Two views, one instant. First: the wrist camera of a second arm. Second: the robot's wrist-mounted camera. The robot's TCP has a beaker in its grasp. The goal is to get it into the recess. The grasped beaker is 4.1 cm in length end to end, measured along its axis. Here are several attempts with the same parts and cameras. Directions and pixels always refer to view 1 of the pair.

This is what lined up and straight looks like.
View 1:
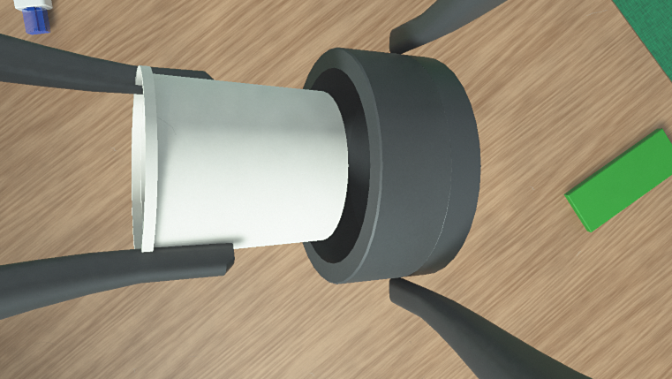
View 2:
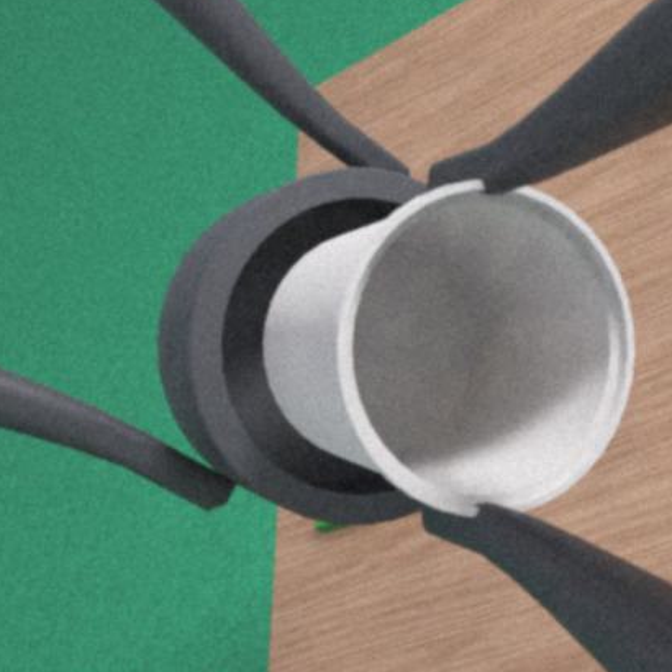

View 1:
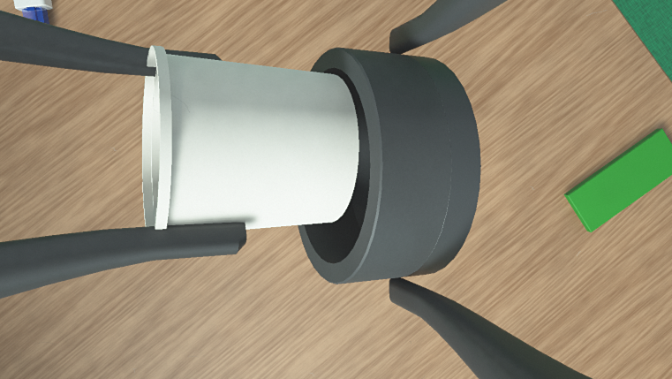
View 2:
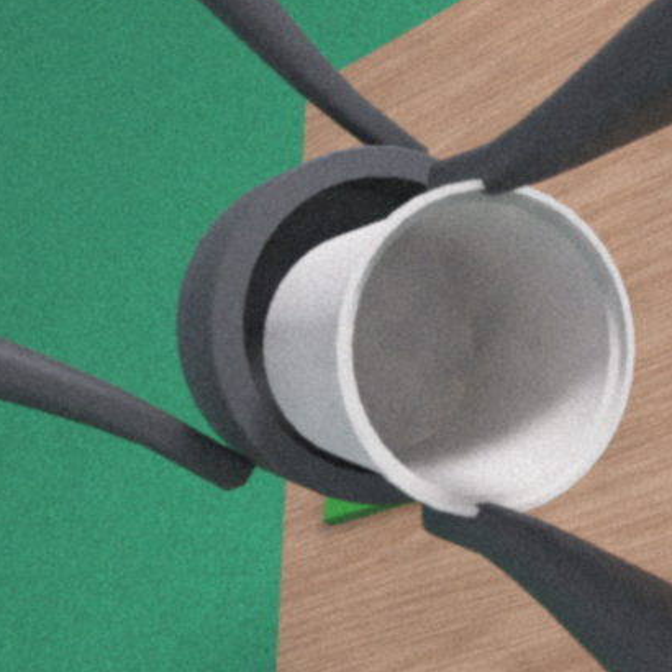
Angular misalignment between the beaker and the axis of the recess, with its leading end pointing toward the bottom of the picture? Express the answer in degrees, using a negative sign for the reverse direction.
0.0

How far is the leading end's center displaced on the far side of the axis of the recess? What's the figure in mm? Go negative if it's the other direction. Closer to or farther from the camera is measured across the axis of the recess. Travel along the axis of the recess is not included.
0

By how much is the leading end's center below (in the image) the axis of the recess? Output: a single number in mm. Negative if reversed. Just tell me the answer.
-4

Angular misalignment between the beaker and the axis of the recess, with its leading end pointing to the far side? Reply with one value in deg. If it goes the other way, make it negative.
0.0
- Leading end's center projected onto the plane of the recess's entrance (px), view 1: [328, 148]

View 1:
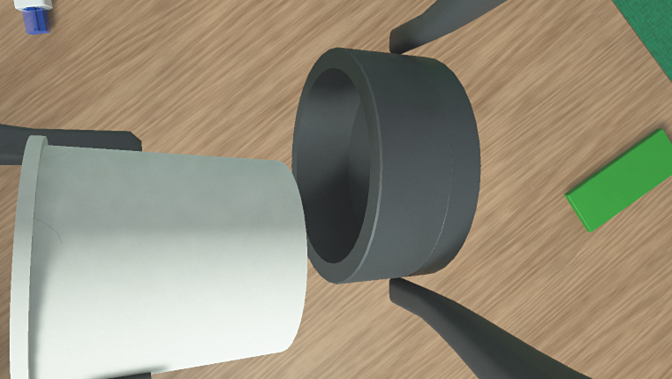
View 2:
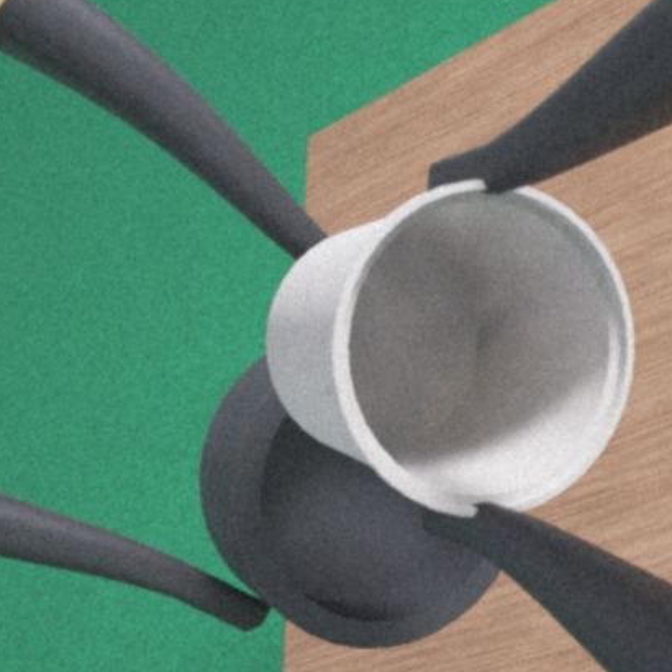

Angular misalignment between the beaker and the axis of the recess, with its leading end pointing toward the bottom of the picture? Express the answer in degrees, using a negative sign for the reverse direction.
+1.5

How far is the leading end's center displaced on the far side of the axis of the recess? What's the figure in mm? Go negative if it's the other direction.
-22

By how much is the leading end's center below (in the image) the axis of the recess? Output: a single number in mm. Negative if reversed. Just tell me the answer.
+19

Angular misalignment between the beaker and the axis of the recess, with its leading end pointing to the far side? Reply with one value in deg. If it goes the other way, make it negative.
+0.6
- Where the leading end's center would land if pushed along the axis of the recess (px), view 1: [367, 246]

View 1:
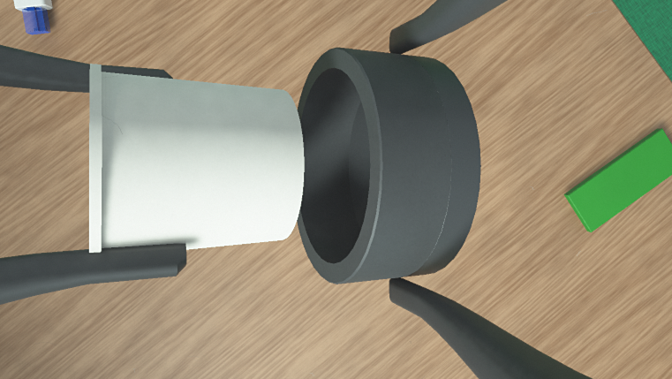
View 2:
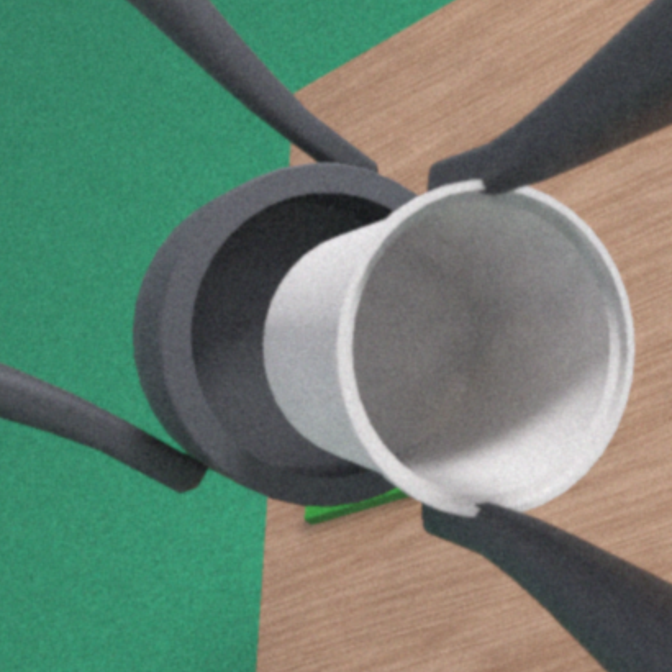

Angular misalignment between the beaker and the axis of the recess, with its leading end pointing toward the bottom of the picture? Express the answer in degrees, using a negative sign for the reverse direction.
-0.1

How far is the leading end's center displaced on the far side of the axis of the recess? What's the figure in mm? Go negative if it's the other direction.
+3

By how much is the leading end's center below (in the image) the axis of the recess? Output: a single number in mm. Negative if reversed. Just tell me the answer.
0

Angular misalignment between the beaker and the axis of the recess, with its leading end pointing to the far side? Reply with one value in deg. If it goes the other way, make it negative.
0.0
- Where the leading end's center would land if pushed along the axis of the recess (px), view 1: [323, 164]

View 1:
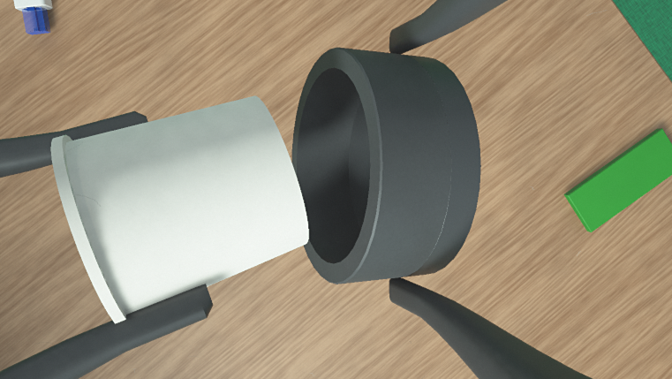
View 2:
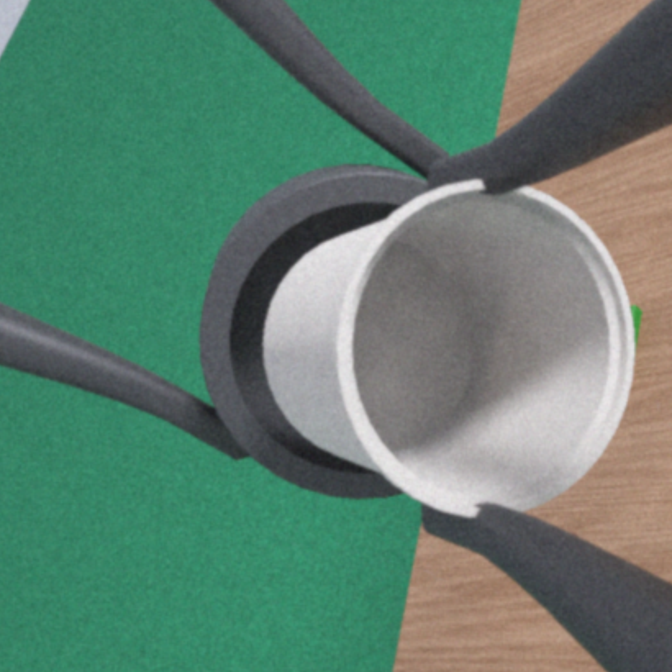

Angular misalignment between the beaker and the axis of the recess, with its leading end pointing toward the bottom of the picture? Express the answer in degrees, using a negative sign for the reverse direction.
-18.5

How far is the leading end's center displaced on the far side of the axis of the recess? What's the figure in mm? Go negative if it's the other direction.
-2

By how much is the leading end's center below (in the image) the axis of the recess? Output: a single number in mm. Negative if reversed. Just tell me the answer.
+1

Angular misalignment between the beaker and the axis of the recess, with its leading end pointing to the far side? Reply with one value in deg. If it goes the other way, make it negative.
-6.3
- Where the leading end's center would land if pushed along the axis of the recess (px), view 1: [330, 170]
